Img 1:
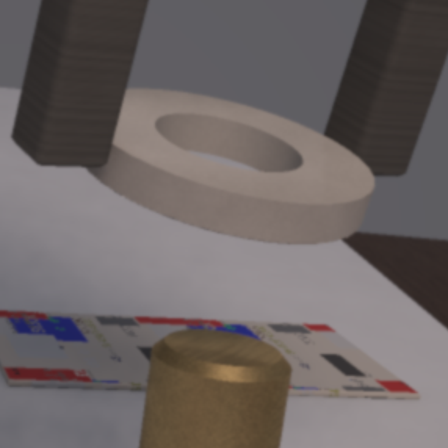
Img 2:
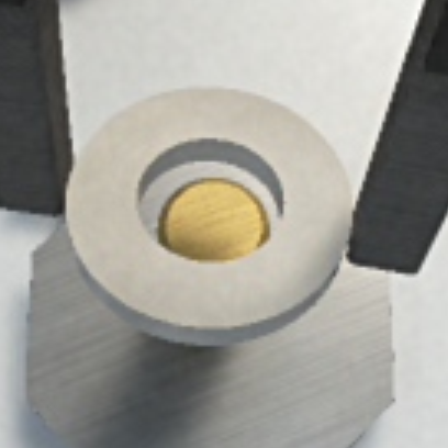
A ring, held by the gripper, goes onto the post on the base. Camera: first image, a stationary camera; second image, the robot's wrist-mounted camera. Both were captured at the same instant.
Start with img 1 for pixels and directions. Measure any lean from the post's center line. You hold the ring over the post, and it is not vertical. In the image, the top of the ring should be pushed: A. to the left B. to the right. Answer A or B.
A
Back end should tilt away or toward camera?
away
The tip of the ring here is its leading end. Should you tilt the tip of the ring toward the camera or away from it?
toward
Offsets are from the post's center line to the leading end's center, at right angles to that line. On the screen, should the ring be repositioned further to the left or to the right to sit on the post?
It should be repositioned further to the right.
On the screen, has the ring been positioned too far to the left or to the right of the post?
It has been positioned too far to the left.
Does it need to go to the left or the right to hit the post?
right
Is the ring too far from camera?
Yes
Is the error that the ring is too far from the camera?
Yes
